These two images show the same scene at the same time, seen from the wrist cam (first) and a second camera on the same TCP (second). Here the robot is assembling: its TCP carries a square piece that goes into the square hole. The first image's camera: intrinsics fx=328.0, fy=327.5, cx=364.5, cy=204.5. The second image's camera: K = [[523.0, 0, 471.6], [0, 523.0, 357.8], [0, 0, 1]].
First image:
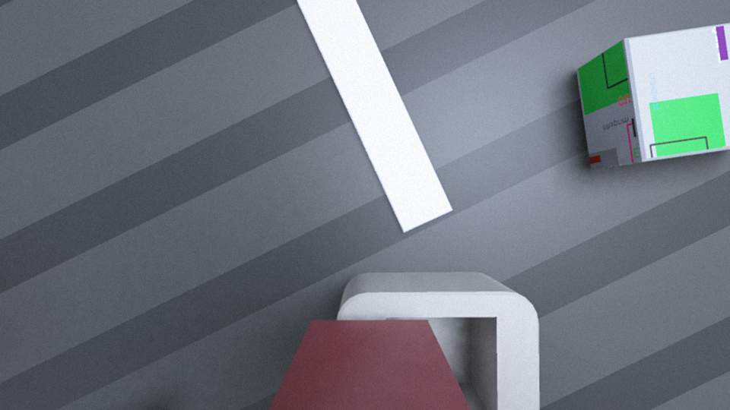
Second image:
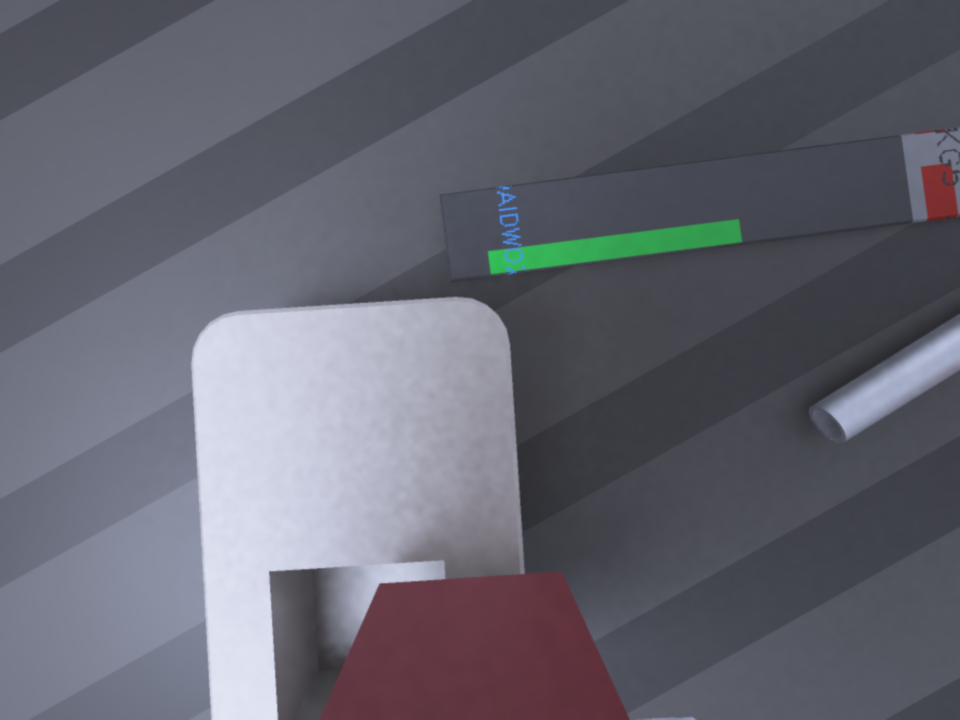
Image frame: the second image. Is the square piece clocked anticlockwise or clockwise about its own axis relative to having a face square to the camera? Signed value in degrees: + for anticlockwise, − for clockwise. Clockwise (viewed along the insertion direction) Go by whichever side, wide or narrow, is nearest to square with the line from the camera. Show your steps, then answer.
Across its tip, its midline runs from x=393, y=671 to x=559, y=660
Square to the camera, that would run from x=392, y=667 to x=559, y=664
So it's rolled about 3° anticlockwise
Answer: 3

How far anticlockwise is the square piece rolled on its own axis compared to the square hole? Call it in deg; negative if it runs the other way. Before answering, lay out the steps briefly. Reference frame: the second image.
Across its tip, its midline runs from x=393, y=671 to x=559, y=660
Matched to the square hole, that would run from x=393, y=671 to x=559, y=660
So it's rolled about 0°
Answer: 0

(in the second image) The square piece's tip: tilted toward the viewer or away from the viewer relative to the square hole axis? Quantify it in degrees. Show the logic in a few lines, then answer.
Tip at x=476, y=666
10 mm back along its center line: x=477, y=714
If it were straight, that would be at x=476, y=715
The difference has a component of 1.7 px toward the viewer
At about 8.69 px/mm, that's 1.7 / 8.69 = 0.2 mm
Its tail end leans asin(0.2 / 10) = 1° that way, so its tip points away from the viewer
Answer: Away, 1°

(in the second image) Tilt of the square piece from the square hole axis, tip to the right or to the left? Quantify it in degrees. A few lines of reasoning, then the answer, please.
Tip at x=476, y=666
10 mm back along its center line: x=477, y=714
If it were straight, that would be at x=476, y=715
The difference has a component of 0.4 px to the right
At about 8.63 px/mm, that's 0.4 / 8.63 = 0.0 mm
Its tail end leans asin(0.0 / 10) = 0° that way
Answer: 0°
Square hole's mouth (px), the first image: x=441, y=372
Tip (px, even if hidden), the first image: x=370, y=374
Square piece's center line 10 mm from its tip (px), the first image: x=370, y=403
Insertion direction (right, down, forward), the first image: [0.01, 0.00, 1.00]
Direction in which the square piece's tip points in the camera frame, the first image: [0.01, -0.02, 1.00]
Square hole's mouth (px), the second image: x=361, y=654
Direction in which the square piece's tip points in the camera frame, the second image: [0.00, 0.03, 1.00]
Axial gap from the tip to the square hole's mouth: 2.8 mm
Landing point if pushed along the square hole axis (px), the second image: x=476, y=654
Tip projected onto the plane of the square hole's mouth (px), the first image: x=369, y=368
